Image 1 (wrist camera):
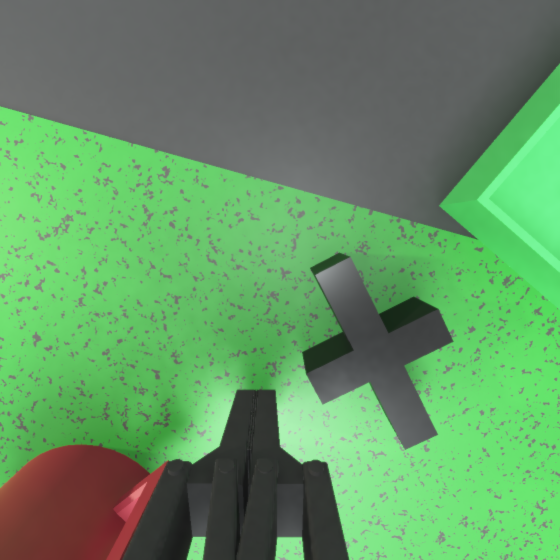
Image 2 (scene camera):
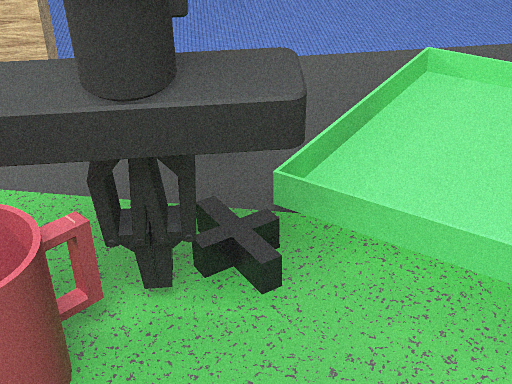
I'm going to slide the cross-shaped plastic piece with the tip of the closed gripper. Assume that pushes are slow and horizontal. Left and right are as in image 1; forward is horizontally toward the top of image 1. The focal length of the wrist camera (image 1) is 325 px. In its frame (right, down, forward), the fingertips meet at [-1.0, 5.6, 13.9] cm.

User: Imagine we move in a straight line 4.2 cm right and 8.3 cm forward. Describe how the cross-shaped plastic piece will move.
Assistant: It slides, and turns clockwise by about 40° (seen from above).
